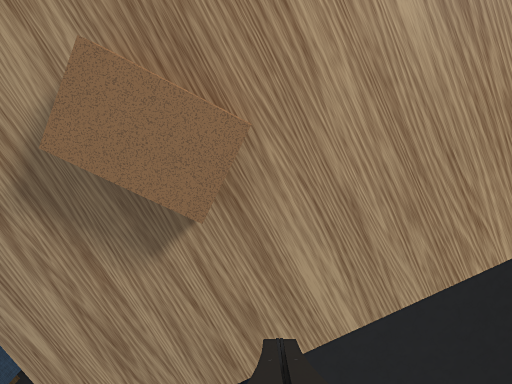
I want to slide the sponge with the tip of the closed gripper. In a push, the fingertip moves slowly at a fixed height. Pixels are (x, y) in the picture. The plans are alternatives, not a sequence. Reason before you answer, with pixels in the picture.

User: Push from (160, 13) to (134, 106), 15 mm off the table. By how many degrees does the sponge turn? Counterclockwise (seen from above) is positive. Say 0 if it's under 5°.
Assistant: Center of mass: (152, 135)
Looking along the push, its line passes 15 mm right of the center of mass.
Pushing on the right turns it counterclockwise.
Answer: 20

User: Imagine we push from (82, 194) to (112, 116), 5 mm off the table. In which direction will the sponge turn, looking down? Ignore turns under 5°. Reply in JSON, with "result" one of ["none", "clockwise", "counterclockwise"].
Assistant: Center of mass: (152, 135)
Looking along the push, its line passes 29 mm left of the center of mass.
Pushing on the left turns it clockwise.
Answer: {"result": "clockwise"}

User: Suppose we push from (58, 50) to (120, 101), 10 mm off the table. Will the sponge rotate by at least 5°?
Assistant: Center of mass: (152, 135)
Looking along the push, its line passes 3 mm left of the center of mass.
That leaves almost no lever to turn it.
Answer: No.
